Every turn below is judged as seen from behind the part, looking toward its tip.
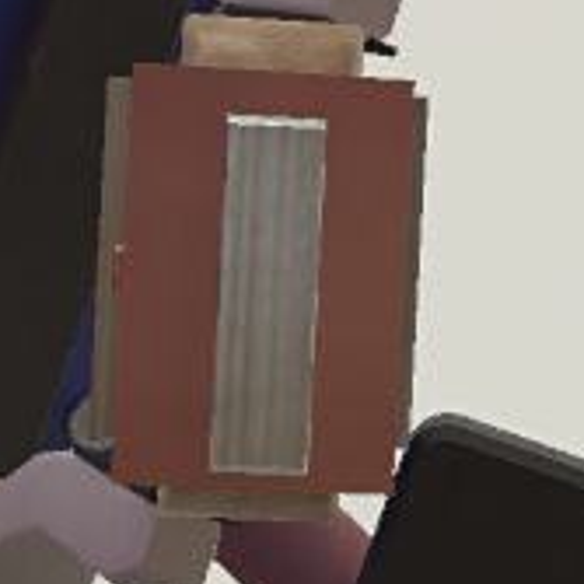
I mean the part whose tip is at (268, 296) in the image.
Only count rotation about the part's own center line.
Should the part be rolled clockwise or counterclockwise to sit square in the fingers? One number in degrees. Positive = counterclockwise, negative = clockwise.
16

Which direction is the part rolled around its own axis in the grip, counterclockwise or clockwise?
Clockwise
